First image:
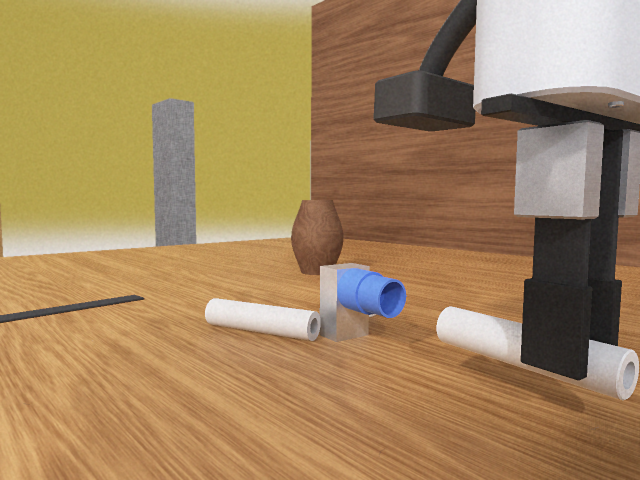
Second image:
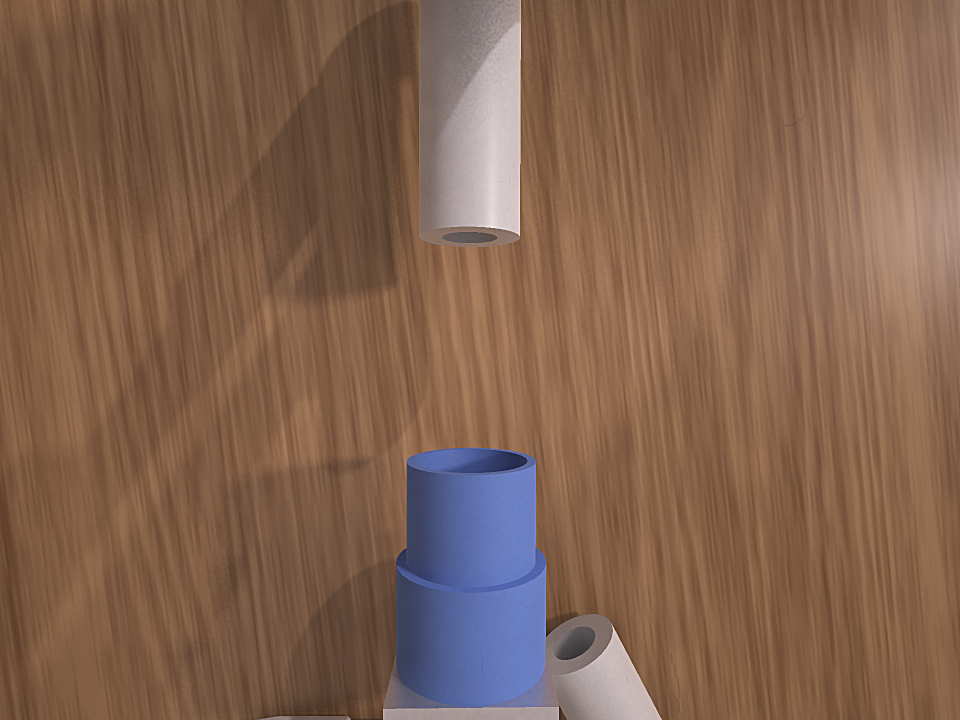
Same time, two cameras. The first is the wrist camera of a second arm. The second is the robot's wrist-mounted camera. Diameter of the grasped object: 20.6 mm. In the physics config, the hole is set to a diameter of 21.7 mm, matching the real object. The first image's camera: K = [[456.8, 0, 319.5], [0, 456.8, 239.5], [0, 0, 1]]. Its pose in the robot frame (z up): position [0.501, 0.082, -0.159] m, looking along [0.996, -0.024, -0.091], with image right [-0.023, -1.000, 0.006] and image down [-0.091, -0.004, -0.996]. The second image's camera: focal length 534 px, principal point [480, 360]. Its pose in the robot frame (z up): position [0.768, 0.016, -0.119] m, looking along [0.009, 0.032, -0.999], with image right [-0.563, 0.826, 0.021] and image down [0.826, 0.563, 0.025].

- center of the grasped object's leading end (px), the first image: [448, 324]
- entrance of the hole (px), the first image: [392, 298]
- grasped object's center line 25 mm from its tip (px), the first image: [488, 335]
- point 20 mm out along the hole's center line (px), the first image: [416, 304]
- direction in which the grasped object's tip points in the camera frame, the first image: [-0.58, -0.08, 0.81]
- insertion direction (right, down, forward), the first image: [-0.58, -0.08, 0.81]
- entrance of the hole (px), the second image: [471, 459]
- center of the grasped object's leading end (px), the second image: [469, 237]
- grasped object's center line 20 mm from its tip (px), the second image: [469, 138]
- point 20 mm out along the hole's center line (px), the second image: [471, 356]
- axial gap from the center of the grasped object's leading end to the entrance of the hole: 44 mm
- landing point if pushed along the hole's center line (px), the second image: [469, 452]
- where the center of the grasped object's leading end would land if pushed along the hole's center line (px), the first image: [392, 308]

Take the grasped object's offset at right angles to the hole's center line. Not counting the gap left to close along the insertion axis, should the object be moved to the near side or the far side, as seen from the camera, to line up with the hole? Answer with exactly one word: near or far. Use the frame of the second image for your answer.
near

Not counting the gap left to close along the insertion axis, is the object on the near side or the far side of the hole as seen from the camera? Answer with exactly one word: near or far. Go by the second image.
far

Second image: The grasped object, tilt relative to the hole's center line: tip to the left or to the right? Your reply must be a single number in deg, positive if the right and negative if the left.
0

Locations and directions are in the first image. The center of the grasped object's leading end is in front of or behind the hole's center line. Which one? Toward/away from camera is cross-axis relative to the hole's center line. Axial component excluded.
behind

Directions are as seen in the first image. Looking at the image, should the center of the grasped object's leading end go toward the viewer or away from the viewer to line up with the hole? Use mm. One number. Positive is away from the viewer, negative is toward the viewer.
-3
